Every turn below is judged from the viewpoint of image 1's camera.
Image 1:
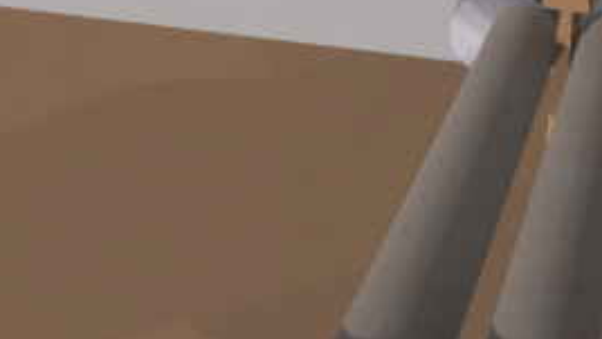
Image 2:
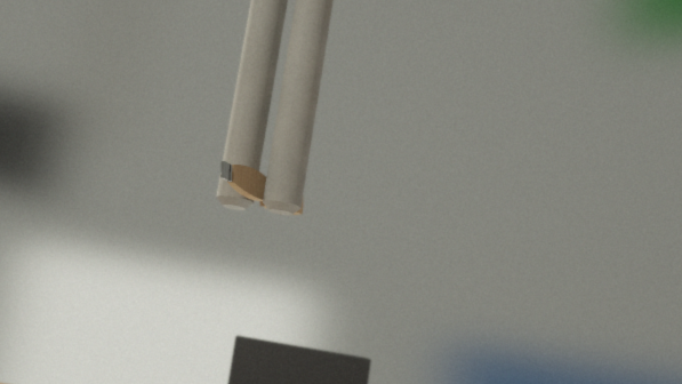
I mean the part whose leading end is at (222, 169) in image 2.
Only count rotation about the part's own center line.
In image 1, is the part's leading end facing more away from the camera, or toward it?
Away

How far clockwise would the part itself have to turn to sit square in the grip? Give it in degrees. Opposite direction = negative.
-7
